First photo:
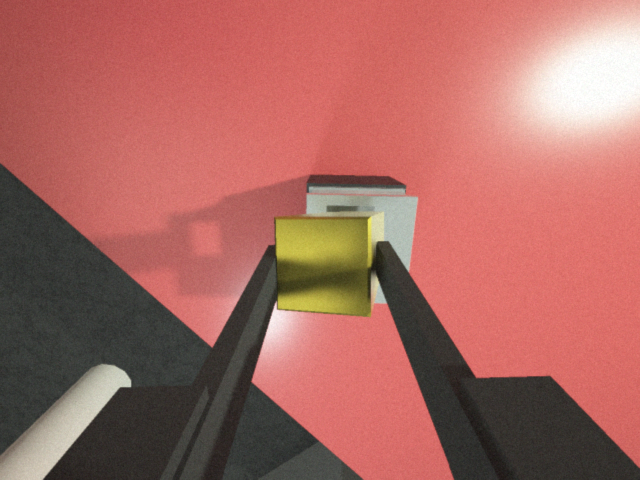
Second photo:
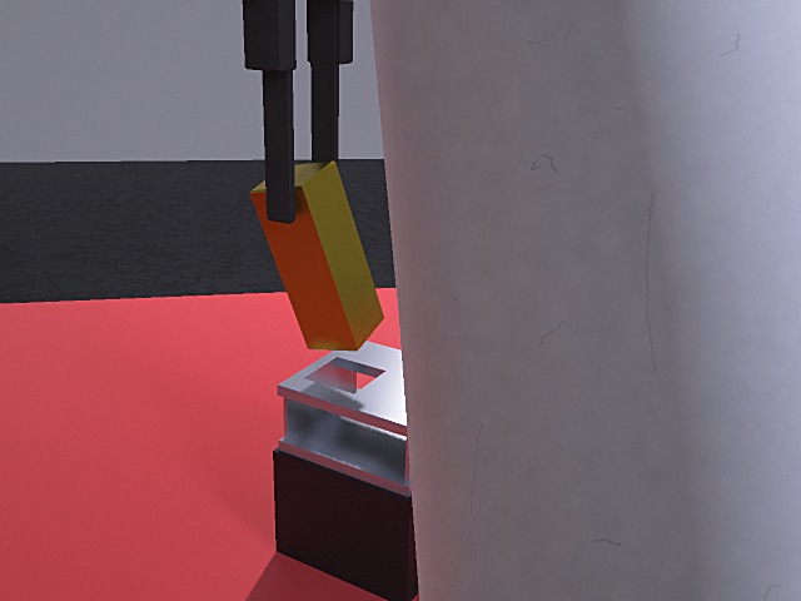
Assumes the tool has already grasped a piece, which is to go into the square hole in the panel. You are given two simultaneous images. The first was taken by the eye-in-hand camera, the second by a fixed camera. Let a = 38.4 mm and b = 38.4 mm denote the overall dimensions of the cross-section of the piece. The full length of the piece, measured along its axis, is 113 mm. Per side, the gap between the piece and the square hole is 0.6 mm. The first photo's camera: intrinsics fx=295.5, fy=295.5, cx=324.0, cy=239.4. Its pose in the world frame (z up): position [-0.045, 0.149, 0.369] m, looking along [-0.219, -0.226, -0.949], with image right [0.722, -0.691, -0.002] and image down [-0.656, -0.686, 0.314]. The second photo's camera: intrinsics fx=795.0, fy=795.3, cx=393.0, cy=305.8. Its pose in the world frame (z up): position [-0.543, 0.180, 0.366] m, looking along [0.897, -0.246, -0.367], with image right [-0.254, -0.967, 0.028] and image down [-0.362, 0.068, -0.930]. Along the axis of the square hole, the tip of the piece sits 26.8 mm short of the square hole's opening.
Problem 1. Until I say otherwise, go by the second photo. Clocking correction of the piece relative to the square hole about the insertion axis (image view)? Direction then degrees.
CW 3 deg
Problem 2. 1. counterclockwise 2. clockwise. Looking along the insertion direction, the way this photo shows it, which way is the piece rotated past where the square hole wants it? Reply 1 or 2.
1
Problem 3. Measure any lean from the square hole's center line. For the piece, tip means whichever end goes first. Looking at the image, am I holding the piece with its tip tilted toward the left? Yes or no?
No
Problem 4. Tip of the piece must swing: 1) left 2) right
1
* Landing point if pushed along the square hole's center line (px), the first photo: x=354, y=227
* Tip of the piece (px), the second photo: x=347, y=334
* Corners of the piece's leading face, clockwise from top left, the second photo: x=337, y=319, x=382, y=320, x=357, y=351, x=310, y=349
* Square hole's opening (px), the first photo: x=349, y=229
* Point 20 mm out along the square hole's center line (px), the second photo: x=345, y=347
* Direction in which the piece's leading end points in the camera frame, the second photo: [0.26, 0.85, 0.45]
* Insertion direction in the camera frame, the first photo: [0.00, -0.31, 0.95]
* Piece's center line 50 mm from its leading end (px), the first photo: x=347, y=245
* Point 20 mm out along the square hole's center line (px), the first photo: x=351, y=236
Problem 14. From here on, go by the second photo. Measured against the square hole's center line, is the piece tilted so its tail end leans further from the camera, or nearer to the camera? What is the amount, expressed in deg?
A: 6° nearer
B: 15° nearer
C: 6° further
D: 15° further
A
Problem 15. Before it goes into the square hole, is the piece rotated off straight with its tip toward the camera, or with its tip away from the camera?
It's rotated with its tip away from the camera.
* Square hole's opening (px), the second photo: x=345, y=374
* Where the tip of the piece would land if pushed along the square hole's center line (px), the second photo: x=346, y=371
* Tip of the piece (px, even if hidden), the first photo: x=357, y=237
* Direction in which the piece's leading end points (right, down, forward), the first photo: [0.24, -0.11, 0.97]
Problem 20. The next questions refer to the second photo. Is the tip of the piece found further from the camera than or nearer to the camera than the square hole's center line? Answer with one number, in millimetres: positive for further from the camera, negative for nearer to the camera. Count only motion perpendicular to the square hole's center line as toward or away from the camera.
4.3
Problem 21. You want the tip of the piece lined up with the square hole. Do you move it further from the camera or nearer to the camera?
Nearer
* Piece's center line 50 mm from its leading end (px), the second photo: x=324, y=268
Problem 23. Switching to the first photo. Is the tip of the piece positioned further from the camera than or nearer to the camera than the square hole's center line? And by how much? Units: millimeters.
0.0 mm
